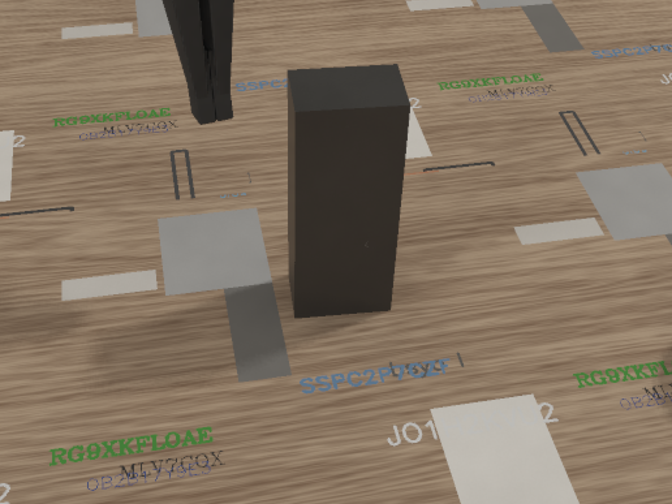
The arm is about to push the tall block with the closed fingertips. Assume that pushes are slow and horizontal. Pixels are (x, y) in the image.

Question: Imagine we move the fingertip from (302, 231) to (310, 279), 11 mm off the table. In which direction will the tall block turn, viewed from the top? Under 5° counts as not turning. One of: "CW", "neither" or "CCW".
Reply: CCW
